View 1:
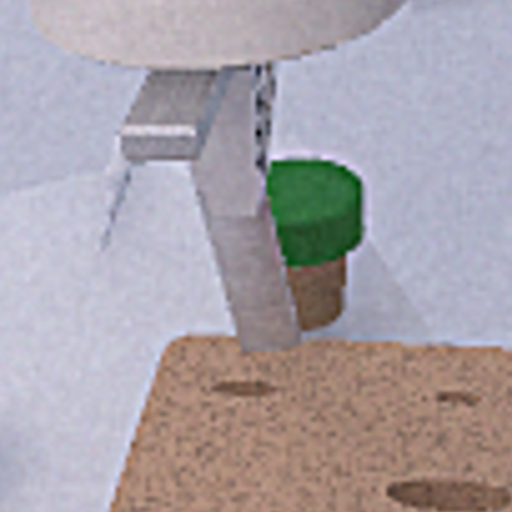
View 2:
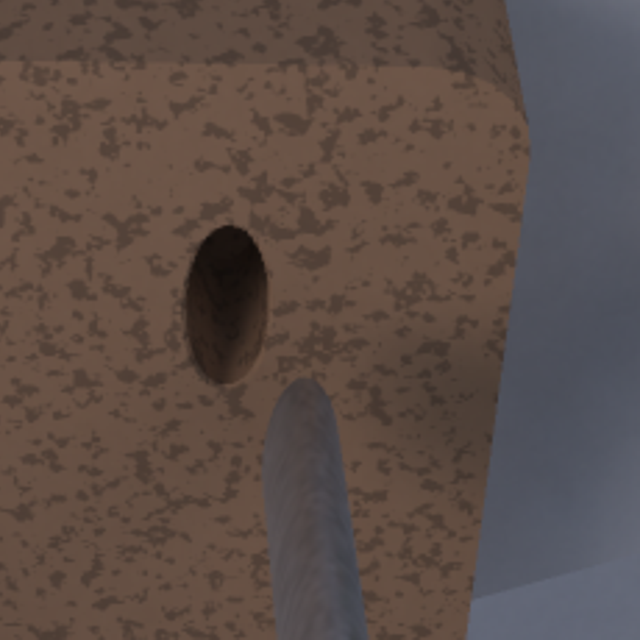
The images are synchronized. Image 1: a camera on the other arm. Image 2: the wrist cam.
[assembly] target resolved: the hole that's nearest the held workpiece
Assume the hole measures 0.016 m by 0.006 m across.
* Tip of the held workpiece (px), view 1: (272, 346)
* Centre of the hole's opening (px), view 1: (245, 387)
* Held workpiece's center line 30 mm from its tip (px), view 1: (242, 236)
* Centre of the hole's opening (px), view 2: (227, 310)
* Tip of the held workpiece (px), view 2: (300, 464)
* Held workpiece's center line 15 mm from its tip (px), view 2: (319, 621)
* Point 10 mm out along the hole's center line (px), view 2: (227, 417)
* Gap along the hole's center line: 9 mm
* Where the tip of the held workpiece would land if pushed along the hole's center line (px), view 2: (297, 371)
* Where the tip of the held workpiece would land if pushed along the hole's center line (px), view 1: (274, 374)

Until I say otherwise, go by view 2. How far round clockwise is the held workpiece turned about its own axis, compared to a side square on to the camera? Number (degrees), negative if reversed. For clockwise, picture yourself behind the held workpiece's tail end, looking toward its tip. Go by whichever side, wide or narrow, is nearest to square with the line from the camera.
7

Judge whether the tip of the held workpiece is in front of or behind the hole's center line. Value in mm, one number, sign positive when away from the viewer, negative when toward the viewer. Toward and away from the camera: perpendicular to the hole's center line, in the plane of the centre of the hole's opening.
6

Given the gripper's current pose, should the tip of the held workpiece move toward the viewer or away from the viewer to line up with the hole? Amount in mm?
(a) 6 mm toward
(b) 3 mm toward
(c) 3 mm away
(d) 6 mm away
a

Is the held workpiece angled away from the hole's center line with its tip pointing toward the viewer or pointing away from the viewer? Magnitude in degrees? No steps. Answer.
Away, 9°

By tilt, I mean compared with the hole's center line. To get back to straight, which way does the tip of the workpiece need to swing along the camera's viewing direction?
Toward the camera

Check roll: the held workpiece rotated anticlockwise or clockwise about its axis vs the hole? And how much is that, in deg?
0°
